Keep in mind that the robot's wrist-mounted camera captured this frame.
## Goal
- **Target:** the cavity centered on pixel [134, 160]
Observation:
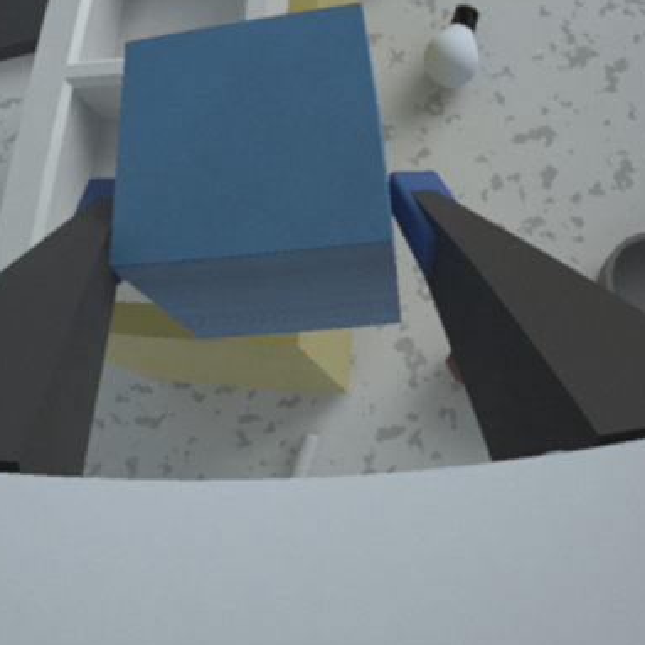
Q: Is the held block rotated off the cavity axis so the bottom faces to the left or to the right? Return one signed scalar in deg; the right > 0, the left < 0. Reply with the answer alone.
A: 0

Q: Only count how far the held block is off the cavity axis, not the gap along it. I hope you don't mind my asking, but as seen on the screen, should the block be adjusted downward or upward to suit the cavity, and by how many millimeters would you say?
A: Upward, 25.7 mm

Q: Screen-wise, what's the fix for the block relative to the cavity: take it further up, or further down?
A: Take it further up on the screen.

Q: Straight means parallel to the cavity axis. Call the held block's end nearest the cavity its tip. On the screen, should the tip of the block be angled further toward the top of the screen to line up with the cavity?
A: Yes

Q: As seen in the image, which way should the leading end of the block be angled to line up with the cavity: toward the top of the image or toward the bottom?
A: top

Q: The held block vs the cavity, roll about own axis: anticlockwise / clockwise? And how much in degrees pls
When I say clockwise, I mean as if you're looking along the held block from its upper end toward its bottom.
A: Anticlockwise, 7 deg

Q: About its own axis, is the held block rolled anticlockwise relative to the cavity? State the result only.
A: Yes

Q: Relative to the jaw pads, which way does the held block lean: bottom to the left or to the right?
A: Right
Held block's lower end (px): (295, 236)
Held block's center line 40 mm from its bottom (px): (251, 145)
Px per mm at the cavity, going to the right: 3.9
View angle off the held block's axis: 23 deg
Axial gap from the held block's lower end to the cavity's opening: 6.3 mm
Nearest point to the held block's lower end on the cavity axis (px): (124, 149)
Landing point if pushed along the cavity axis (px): (300, 245)
